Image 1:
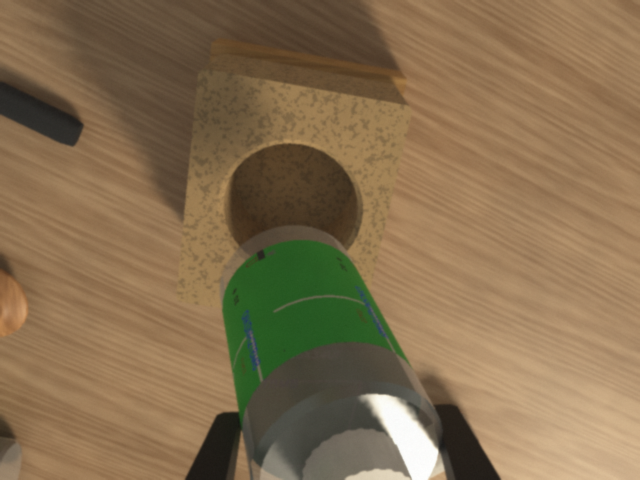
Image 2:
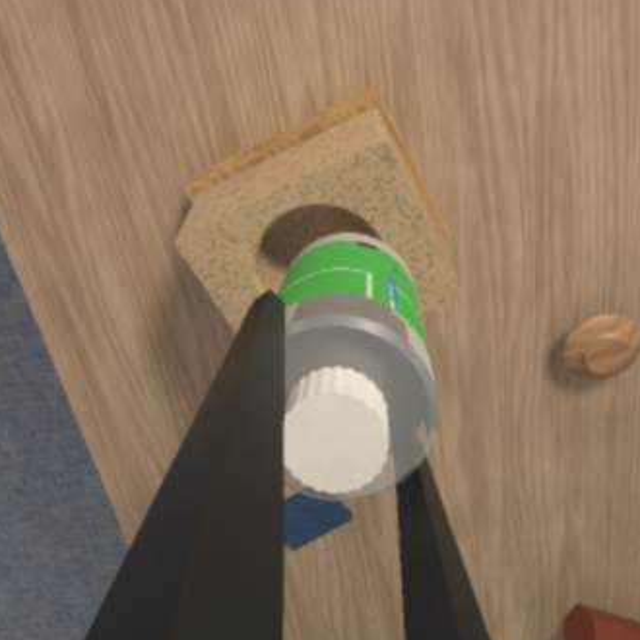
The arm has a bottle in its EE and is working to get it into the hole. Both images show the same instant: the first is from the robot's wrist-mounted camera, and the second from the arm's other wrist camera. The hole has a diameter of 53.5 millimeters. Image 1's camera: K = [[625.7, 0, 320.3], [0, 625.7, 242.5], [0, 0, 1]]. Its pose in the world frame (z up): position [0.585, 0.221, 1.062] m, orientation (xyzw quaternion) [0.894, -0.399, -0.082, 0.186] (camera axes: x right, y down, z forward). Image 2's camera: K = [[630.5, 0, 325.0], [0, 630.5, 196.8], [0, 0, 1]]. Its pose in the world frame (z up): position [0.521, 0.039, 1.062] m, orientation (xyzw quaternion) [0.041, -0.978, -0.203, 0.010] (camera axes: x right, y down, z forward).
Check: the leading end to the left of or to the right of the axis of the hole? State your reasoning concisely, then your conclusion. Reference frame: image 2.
Leading end at (348, 295), hole at (319, 265)
Gap along the axis ≈ 36.4 mm
Pushed straight in, it lands at (345, 248)
Its miss has a component of 26.5 px to the right
Scale that way ≈ 2.39 px/mm
Offset = 26.5 / 2.39 = 11.1 mm
Answer: right
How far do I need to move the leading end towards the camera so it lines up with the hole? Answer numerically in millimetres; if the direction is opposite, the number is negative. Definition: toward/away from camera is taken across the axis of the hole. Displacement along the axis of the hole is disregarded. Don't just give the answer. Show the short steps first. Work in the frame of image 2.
Image 2: leading end at (348, 295), hole at (319, 265)
Image 1: leading end at (287, 284), hole at (290, 210)
Let g be the gap along the axis, d the offset away from image 2's camera, and s the offset to the right in image 2
s ≈ 11.1 mm
In image 2 it looks 10.5 mm out along the axis: 0.5 g + 0.87 d - 0.04 s = 10.5
In image 1 it looks 25.6 mm out along the axis: 0.35 g - 0.44 d + 0.83 s = 25.6
Solving: g = 36.4 mm, d = -8.3 mm
Answer: -8.3
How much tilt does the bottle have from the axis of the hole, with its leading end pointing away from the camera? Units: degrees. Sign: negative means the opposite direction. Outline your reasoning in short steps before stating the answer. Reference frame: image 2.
If it were straight, the bottle would be seen about 32° from end-on
It's seen about 19° from end-on
Its back end leans 32 - 19 = 13° nearer to the camera, so its leading end points further from the camera
Answer: +13
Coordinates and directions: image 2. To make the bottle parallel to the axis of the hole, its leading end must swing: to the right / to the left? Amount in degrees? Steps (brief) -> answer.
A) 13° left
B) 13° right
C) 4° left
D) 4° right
Leading end at (348, 295)
50 mm back along its center line: (342, 353)
If it were straight, that would be at (354, 388)
The difference has a component of 11.5 px to the left
At about 3.48 px/mm, that's 11.5 / 3.48 = 3.3 mm
Its back end leans asin(3.3 / 50) = 4° that way, so its leading end points to the right
Answer: C
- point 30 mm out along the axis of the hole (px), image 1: (286, 240)
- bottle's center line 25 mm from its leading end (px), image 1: (301, 324)
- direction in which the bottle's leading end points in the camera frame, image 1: [-0.23, -0.46, 0.86]
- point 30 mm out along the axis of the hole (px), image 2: (318, 305)
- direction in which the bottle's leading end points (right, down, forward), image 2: [0.07, -0.18, 0.98]
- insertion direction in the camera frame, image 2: [0.00, -0.40, 0.92]
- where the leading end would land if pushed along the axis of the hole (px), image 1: (291, 242)
